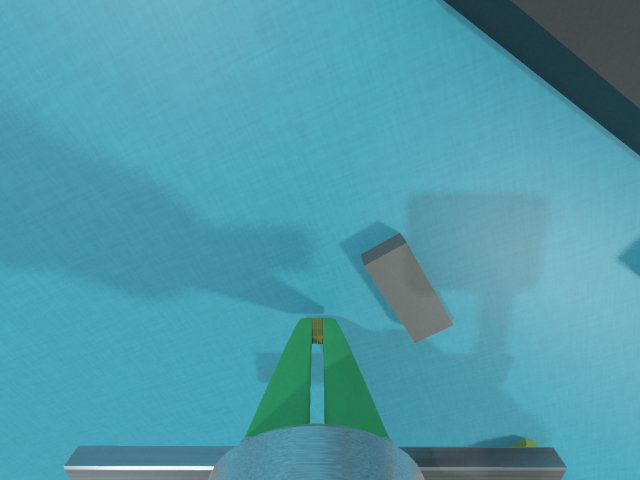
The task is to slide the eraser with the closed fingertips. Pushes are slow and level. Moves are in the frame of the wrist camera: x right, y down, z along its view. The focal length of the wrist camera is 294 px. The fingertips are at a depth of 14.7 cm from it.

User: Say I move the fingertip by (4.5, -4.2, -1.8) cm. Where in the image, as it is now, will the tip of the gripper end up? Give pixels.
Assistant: (420, 235)

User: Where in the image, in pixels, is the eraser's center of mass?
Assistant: (407, 290)

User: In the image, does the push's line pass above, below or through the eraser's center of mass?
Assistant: Above it

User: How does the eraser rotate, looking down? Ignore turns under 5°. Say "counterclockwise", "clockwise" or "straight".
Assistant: clockwise

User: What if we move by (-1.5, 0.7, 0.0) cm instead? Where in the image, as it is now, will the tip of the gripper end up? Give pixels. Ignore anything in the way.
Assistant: (286, 335)

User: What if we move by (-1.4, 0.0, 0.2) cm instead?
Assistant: (290, 319)

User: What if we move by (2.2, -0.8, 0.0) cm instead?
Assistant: (361, 305)

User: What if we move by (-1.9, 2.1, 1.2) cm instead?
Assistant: (283, 353)
